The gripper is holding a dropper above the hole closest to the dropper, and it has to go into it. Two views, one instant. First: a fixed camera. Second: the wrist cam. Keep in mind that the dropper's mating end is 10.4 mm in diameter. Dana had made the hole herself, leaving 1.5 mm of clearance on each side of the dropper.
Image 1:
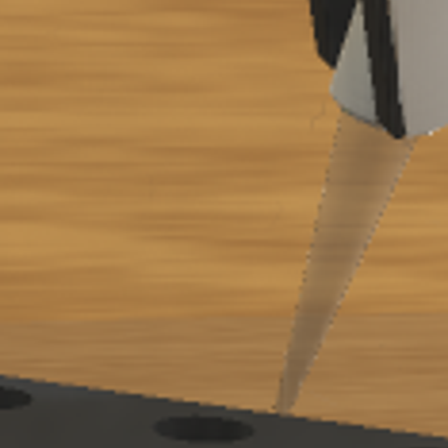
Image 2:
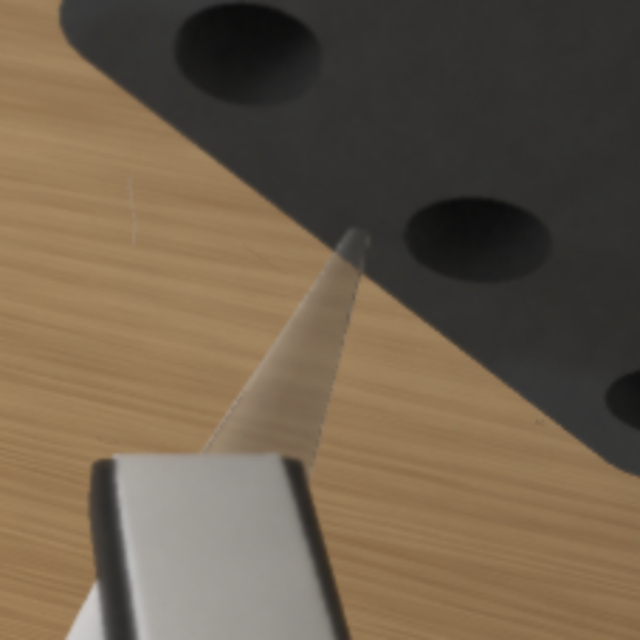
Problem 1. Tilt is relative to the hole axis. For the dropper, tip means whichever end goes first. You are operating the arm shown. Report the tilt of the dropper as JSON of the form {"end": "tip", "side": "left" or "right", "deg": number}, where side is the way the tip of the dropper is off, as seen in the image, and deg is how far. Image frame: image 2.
{"end": "tip", "side": "right", "deg": 8}
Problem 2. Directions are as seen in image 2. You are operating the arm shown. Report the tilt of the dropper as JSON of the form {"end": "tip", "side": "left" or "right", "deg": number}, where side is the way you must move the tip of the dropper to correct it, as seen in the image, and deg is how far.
{"end": "tip", "side": "left", "deg": 8}
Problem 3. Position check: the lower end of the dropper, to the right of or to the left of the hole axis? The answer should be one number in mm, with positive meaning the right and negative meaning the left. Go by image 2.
-11
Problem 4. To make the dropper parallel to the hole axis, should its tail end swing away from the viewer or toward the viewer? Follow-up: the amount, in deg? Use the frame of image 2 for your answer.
Away, 16°
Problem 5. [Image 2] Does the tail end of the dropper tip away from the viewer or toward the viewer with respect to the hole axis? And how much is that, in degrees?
Toward, 16°
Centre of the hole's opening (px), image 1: (203, 429)
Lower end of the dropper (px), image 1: (281, 411)
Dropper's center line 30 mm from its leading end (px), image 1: (352, 202)
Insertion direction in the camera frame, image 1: [-0.05, 0.94, 0.32]
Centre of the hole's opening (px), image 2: (476, 241)
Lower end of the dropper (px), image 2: (358, 236)
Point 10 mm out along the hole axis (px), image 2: (469, 325)
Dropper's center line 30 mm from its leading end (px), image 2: (269, 437)
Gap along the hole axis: 2 mm
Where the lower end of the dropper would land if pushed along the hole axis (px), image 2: (360, 221)
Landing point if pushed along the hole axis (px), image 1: (280, 425)
